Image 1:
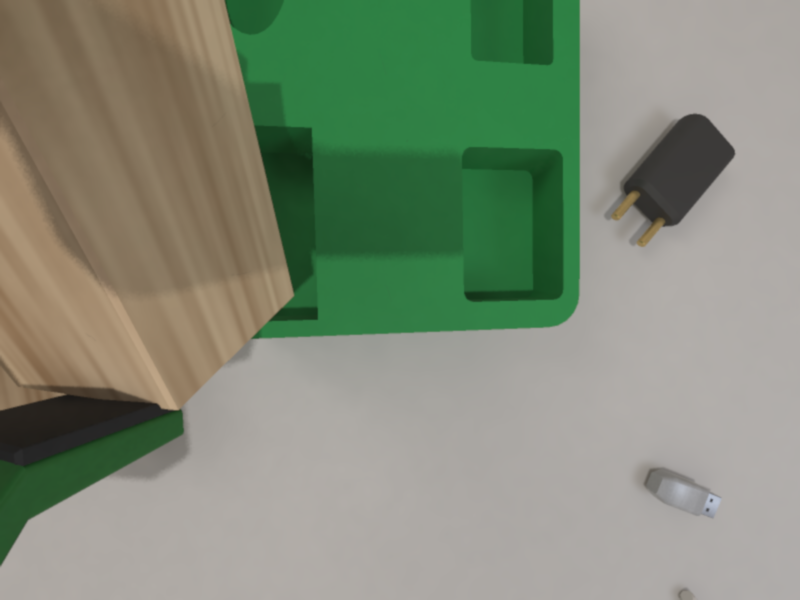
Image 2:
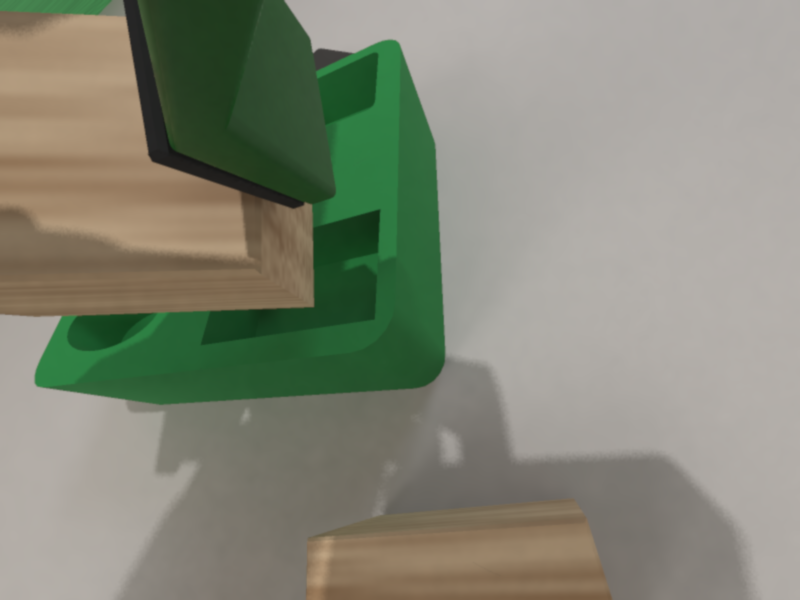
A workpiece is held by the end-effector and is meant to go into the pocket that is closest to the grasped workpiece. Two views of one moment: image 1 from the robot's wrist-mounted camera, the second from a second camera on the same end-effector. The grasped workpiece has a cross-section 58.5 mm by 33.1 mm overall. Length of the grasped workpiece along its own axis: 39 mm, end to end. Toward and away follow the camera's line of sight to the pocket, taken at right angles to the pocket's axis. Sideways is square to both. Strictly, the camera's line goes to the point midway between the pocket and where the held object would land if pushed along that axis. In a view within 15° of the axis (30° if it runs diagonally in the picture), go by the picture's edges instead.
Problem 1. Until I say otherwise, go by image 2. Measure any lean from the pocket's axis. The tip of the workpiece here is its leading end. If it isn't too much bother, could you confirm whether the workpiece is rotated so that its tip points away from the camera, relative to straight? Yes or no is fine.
Yes

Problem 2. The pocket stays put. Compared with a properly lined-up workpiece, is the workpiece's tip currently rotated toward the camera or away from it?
The tip is rotated 33° away from the camera.

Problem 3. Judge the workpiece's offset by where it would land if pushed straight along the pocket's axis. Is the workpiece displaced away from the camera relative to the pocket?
Yes

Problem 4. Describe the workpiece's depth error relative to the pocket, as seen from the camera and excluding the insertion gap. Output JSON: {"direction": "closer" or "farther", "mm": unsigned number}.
{"direction": "farther", "mm": 2.5}

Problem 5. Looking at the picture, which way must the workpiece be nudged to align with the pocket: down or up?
Up

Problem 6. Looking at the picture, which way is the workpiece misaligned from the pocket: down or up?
Down

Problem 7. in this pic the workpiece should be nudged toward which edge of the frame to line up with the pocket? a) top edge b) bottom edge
a
